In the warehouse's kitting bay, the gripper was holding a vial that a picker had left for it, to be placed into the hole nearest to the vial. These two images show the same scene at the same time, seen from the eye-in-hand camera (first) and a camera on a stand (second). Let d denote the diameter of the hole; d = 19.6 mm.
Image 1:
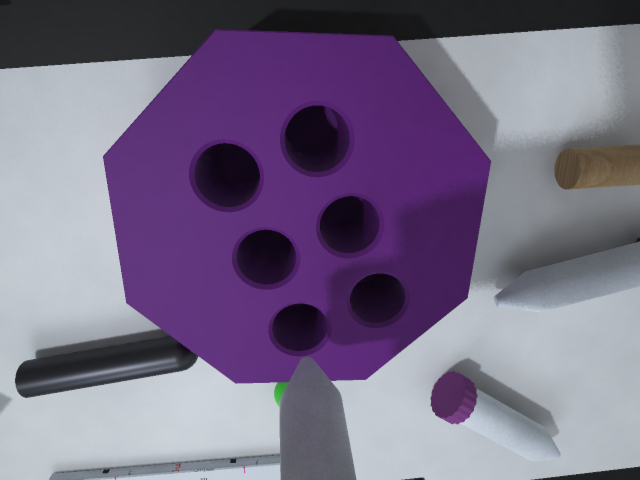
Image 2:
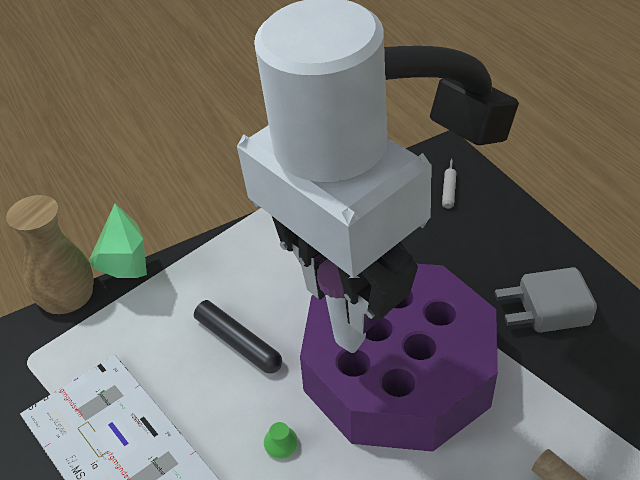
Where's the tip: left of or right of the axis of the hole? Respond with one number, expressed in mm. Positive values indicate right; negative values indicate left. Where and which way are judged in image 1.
1.6
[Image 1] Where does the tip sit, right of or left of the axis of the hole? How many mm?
Right, 1.6 mm
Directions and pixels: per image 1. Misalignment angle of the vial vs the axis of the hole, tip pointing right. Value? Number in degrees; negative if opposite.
-1.1
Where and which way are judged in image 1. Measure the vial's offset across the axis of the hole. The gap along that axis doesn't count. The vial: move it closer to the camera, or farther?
Closer
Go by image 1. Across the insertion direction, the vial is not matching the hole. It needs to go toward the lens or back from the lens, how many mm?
Toward the lens, 2.2 mm.
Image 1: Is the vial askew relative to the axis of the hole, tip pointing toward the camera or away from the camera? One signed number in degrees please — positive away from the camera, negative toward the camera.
-7.1
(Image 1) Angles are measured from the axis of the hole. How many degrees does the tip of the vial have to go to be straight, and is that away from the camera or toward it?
7.1°, away from the camera
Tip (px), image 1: (306, 361)
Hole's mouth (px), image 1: (300, 329)
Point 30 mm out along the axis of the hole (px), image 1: (303, 388)
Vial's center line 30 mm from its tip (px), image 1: (315, 446)
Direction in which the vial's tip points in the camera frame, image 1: [-0.10, -0.47, 0.88]
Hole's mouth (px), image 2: (353, 361)
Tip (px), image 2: (352, 349)
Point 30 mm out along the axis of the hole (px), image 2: (353, 330)
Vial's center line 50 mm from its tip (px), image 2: (343, 300)
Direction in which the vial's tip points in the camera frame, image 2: [0.12, 0.62, 0.77]
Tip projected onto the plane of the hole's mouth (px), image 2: (353, 365)
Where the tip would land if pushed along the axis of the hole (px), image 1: (304, 334)
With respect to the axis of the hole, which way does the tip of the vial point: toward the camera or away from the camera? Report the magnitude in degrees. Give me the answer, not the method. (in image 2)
Away, 5.6 degrees
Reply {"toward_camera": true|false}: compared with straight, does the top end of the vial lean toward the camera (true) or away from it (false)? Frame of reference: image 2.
{"toward_camera": true}
